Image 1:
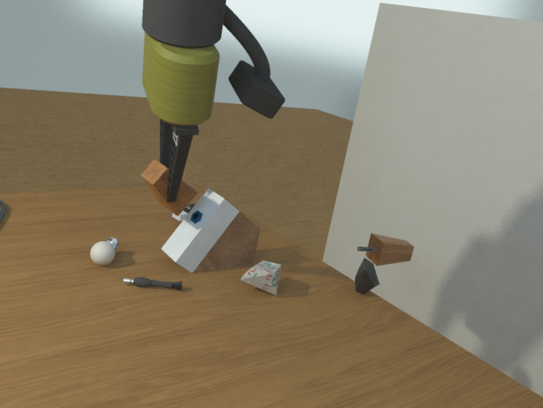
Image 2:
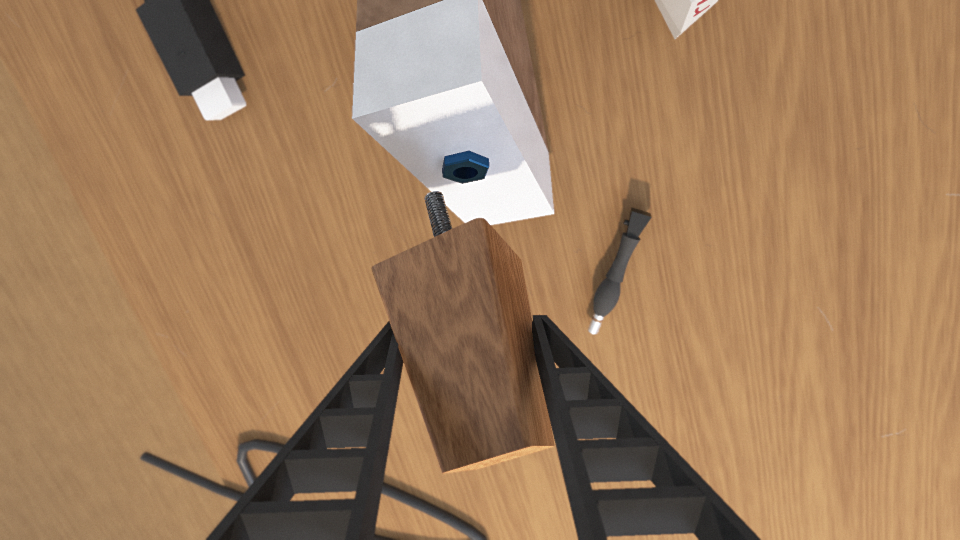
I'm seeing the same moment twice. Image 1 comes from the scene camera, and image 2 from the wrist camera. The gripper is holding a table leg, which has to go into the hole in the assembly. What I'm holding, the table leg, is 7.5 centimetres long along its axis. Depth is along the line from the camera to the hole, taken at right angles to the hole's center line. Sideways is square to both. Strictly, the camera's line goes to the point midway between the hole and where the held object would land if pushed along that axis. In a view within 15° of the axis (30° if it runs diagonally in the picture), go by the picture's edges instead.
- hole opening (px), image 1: (195, 216)
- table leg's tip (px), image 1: (188, 207)
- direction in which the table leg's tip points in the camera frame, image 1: [0.32, 0.47, 0.82]
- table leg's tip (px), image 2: (433, 196)
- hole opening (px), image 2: (465, 173)
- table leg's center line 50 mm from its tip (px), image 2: (474, 354)
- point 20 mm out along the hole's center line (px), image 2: (467, 235)
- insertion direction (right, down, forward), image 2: [-0.03, -0.96, 0.28]
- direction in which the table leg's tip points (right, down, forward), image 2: [-0.24, -0.86, 0.44]
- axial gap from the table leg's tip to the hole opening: 7.1 mm
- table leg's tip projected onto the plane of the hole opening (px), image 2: (433, 175)
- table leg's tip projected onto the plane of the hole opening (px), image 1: (192, 211)

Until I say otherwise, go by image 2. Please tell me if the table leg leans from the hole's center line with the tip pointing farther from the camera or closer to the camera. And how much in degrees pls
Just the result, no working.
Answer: farther, 11°

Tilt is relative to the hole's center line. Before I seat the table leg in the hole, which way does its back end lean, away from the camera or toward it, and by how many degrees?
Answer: Toward the camera, by 11 degrees.

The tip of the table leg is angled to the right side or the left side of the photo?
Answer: It is angled to the left side.

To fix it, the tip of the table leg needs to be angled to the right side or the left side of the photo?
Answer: It needs to be angled to the right side.

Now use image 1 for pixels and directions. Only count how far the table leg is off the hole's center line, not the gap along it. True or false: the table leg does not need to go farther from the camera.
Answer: True

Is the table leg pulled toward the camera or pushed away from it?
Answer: pushed
